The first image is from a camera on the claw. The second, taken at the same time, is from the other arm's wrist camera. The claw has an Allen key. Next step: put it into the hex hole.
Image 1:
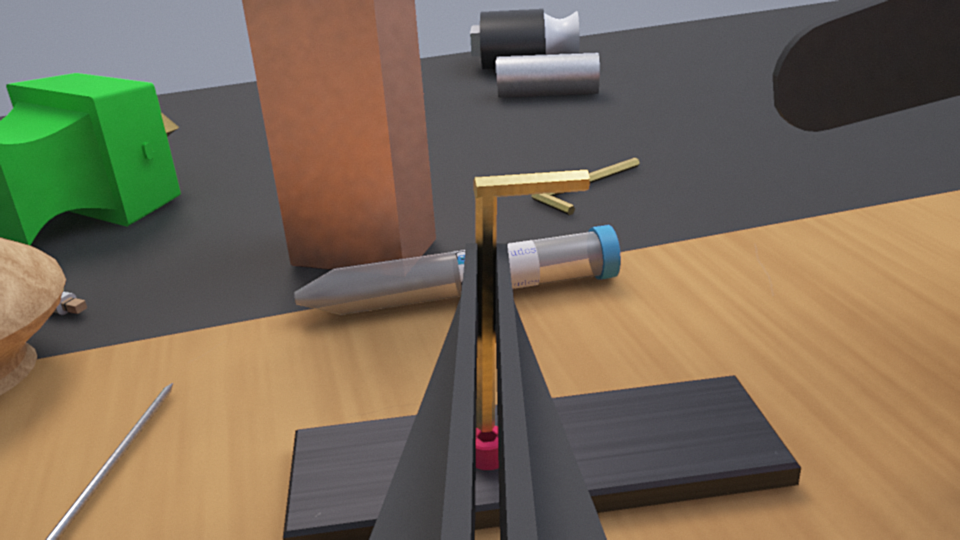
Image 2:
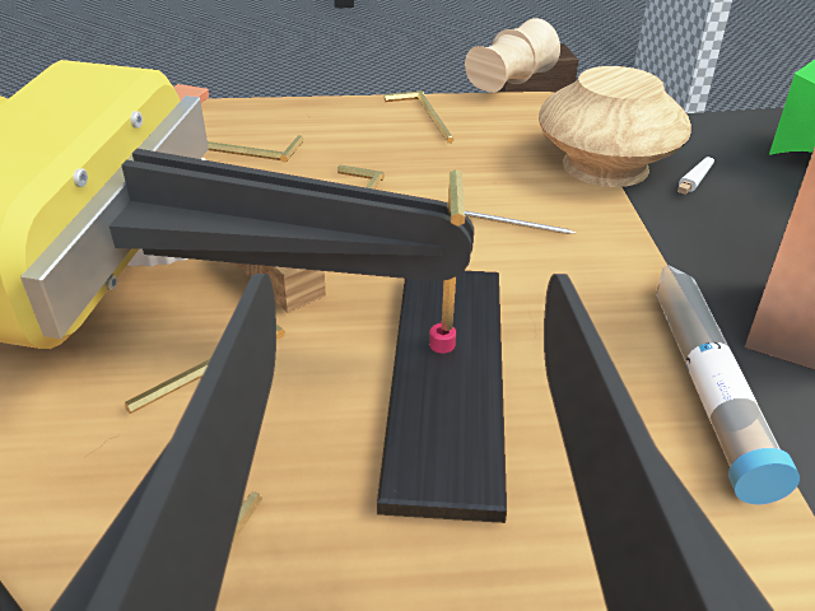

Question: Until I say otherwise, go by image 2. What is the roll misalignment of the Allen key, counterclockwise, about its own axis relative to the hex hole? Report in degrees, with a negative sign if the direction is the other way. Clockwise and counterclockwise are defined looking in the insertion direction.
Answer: 3
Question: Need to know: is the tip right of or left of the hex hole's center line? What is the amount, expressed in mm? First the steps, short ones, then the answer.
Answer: Tip at (446, 327), hex hole at (442, 330)
Gap along the axis ≈ 1.3 mm
Pushed straight in, it lands at (446, 330)
Its miss has a component of 3.8 px right
Scale that way ≈ 3.19 px/mm
Offset = 3.8 / 3.19 = 1.2 mm
Answer: Right, 1.2 mm
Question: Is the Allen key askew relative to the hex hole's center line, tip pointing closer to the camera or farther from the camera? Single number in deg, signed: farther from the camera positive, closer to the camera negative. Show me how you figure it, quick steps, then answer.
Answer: Tip at (446, 327)
50 mm back along its center line: (454, 191)
If it were straight, that would be at (454, 186)
The difference has a component of 4.9 px closer to the camera
At about 1.82 px/mm, that's 4.9 / 1.82 = 2.7 mm
Its top leans asin(2.7 / 50) = 3° that way, so its tip points farther from the camera
Answer: 3
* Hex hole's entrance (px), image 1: (487, 435)
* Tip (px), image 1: (485, 427)
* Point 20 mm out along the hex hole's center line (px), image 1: (482, 356)
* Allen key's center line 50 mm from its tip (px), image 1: (486, 207)
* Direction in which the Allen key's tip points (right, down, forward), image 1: [0.00, 0.89, 0.46]
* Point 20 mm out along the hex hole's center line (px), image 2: (445, 278)
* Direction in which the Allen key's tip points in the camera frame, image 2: [-0.01, 0.76, 0.65]
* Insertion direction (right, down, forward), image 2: [-0.01, 0.79, 0.61]
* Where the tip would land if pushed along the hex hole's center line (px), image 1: (486, 432)
